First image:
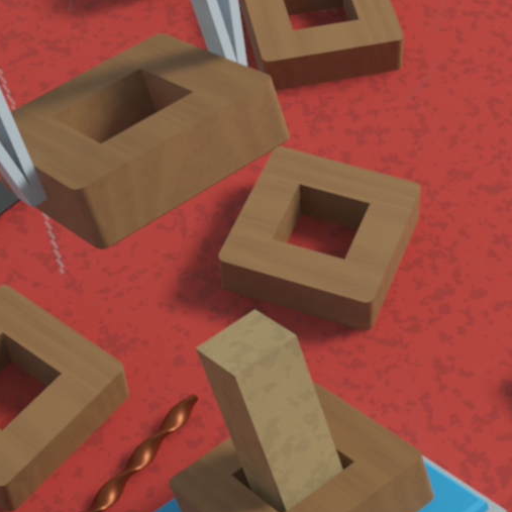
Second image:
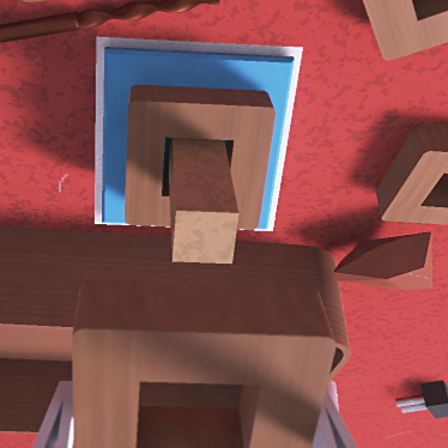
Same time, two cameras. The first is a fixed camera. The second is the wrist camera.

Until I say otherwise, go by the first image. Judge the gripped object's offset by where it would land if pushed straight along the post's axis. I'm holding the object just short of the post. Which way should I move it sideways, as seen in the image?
Right.
